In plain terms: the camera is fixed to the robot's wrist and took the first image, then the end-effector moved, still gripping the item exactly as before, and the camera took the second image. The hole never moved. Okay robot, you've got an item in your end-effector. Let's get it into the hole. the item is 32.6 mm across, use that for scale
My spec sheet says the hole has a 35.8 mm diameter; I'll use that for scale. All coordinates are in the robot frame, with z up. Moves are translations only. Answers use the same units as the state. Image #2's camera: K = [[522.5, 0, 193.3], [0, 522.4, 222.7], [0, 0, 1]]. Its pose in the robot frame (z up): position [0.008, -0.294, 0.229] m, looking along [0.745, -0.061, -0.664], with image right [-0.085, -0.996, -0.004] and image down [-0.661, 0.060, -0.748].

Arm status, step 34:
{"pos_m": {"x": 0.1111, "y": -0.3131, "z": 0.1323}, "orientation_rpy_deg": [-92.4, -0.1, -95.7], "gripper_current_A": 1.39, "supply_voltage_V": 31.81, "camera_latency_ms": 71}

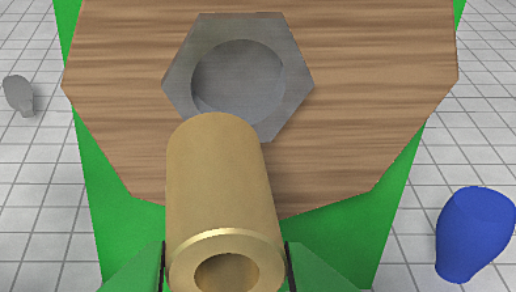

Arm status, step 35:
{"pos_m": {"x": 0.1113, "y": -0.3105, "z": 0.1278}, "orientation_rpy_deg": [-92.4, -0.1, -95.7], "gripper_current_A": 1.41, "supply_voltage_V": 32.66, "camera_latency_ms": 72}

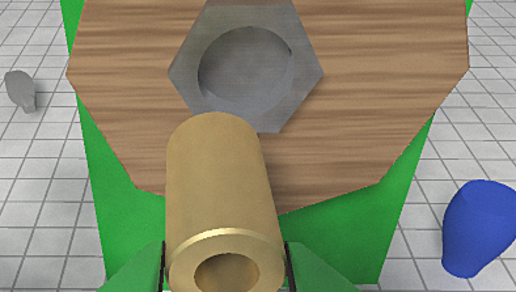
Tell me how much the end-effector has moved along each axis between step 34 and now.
{"x": 0.0002, "y": 0.0026, "z": -0.0045}
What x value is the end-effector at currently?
0.1113
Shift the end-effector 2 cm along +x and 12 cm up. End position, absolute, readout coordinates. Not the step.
{"x": 0.1313, "y": -0.3105, "z": 0.2478}
